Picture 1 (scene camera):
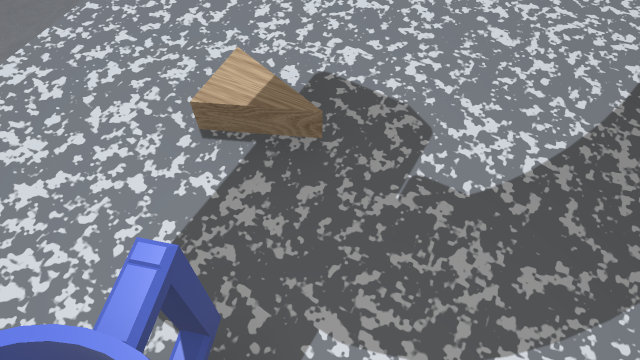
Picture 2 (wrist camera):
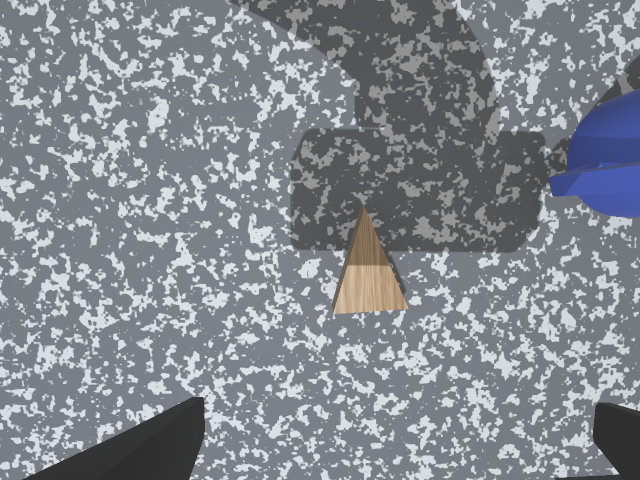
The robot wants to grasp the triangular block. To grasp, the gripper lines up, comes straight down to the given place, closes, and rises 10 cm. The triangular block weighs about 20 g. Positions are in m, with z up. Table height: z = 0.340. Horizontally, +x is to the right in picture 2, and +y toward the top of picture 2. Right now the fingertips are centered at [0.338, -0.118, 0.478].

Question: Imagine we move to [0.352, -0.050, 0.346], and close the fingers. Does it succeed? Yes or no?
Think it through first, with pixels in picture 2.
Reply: Open fingertips: [295, 184] and [447, 186]
Their height above the table: 0.006 m
Way in: clear.
Between the pads: nothing. They close 0.009 m to the side of it.
Answer: No

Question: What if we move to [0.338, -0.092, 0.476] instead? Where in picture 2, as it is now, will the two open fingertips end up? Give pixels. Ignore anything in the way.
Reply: [204, 313] and [595, 319]
